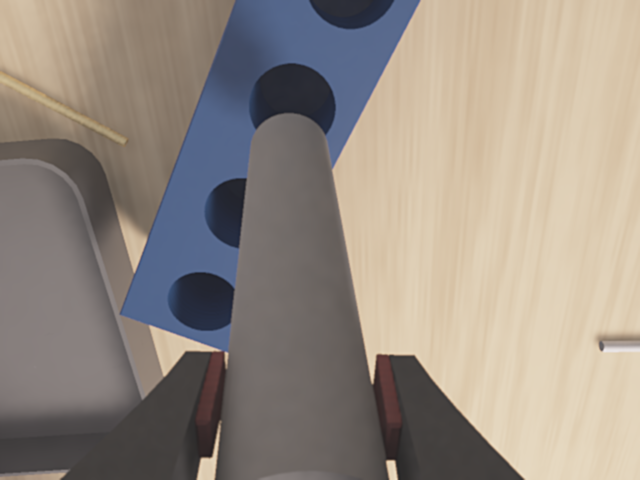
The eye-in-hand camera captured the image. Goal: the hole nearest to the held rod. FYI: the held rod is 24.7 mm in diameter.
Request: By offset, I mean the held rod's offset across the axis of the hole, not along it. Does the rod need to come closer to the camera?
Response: Yes.
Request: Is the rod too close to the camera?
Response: No.
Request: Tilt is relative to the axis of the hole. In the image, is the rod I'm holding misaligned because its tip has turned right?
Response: No
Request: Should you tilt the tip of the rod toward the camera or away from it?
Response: away
